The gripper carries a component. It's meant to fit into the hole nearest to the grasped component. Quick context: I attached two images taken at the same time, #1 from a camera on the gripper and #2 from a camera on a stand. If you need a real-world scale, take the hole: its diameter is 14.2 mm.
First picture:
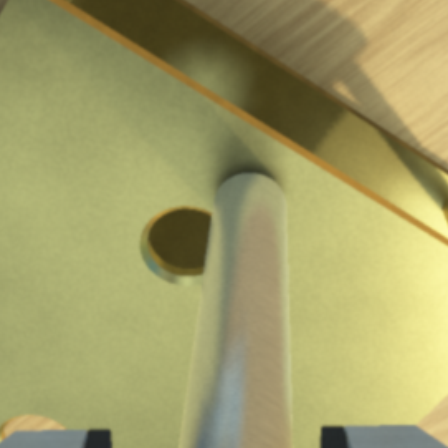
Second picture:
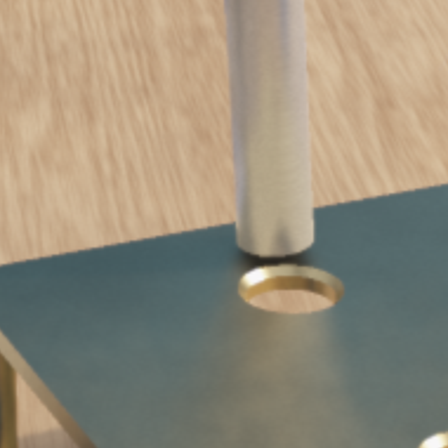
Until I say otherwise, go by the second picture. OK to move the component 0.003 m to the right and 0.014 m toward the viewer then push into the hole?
Not yet. Swing the component's rear end 4 degrees to the right, pivoting on its leading end. Then make that move, and push it straight in.

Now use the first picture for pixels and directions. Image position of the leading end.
(249, 206)

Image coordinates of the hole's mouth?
(186, 247)

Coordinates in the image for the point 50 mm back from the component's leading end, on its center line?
(238, 401)

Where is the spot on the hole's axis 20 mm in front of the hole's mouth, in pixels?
(179, 317)

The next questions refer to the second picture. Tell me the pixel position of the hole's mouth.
(291, 288)

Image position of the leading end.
(275, 239)

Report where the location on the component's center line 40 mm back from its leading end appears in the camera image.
(264, 3)

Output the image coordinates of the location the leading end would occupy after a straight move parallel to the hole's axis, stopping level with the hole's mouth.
(275, 249)

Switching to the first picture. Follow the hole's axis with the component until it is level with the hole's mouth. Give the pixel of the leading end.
(249, 201)
